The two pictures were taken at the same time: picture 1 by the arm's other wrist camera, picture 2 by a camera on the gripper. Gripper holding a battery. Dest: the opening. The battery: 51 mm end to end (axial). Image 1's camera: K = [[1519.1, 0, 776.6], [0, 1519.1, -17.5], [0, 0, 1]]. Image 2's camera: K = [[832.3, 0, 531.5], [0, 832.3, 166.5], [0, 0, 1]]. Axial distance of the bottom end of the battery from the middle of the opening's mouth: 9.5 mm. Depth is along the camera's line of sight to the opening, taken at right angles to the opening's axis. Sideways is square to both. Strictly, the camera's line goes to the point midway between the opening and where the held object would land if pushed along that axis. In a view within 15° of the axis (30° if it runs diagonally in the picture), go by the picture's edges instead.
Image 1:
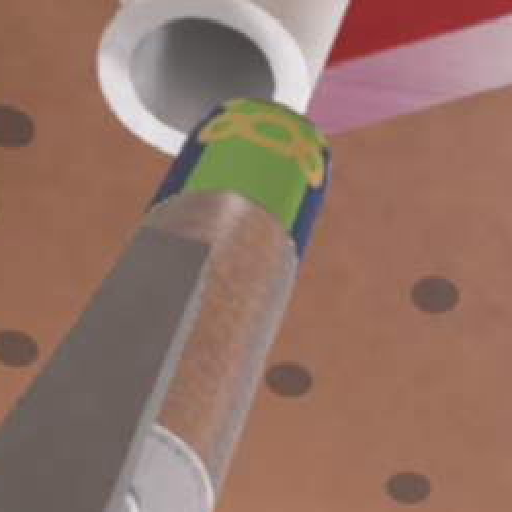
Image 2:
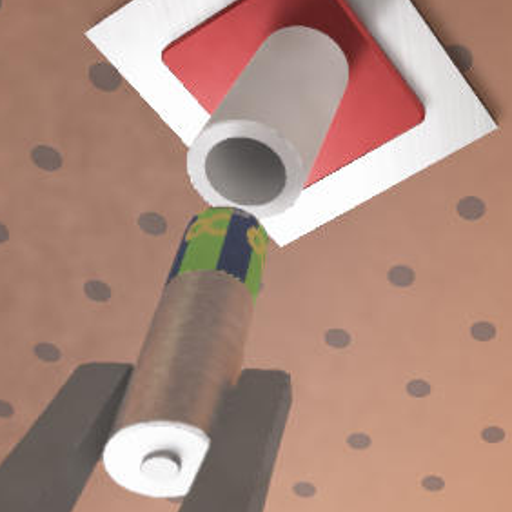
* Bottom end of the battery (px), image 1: (258, 161)
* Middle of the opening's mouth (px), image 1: (203, 79)
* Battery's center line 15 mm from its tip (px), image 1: (223, 239)
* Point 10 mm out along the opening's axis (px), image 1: (175, 133)
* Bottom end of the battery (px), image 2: (227, 238)
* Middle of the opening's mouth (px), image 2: (245, 172)
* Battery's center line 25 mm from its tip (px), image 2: (200, 331)
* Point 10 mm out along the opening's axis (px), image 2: (229, 201)
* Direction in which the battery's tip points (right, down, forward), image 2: [-0.15, -0.50, 0.85]
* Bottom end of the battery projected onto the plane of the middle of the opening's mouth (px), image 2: (242, 209)
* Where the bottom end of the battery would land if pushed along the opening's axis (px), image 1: (280, 109)

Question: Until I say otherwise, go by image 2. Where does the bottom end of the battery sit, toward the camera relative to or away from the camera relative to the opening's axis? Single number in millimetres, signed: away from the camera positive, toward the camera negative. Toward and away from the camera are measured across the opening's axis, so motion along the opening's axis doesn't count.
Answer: 8

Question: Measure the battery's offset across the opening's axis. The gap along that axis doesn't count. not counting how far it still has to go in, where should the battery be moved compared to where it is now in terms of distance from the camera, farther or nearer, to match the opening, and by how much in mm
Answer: nearer, 8 mm

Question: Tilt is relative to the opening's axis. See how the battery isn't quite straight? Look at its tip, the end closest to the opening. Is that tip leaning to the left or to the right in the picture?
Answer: Left

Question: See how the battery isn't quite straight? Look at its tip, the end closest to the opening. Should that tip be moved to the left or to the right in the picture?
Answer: Right

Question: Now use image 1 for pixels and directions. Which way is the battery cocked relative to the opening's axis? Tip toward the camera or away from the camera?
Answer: Away

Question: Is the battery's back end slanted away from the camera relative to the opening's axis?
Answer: No
